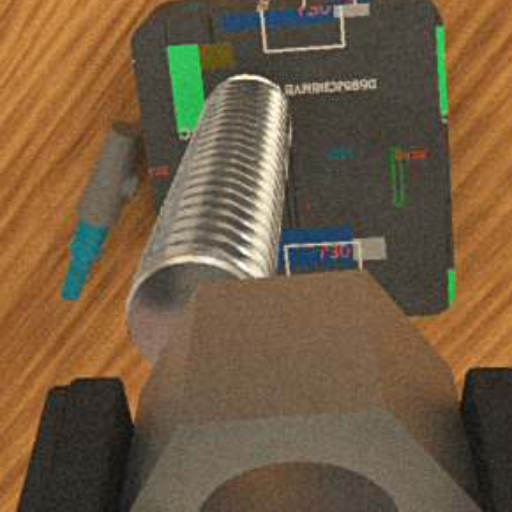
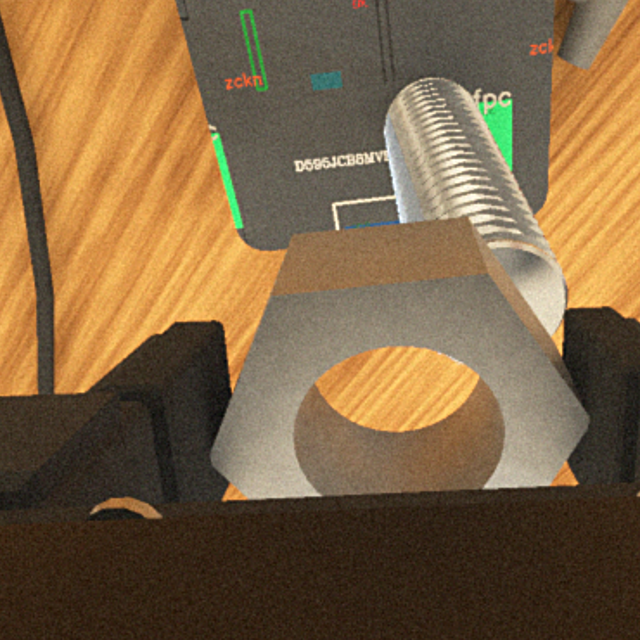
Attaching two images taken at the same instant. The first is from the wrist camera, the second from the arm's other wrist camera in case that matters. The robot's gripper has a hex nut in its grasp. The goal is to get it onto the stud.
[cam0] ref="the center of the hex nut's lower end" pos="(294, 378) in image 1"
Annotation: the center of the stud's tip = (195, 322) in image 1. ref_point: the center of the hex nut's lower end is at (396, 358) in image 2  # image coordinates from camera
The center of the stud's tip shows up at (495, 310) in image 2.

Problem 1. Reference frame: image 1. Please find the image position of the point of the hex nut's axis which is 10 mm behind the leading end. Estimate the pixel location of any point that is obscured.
(296, 446)

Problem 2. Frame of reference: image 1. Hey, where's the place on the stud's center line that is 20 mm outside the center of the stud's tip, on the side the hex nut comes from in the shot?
(169, 426)

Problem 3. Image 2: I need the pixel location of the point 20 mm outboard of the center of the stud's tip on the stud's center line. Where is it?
(523, 393)

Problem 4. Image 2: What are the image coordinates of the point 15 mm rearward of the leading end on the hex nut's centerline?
(399, 416)

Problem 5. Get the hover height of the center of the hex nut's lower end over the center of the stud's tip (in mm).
10.9

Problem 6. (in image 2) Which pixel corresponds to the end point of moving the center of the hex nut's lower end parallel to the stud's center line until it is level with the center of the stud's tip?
(391, 315)

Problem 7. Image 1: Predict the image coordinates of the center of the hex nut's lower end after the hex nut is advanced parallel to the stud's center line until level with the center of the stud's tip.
(297, 326)

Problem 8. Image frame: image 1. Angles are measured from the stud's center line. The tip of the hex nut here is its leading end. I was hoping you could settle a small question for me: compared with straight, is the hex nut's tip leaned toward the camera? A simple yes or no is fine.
Yes

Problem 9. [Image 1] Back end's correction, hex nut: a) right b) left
b

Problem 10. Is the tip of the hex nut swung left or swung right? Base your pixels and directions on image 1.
It's swung left.
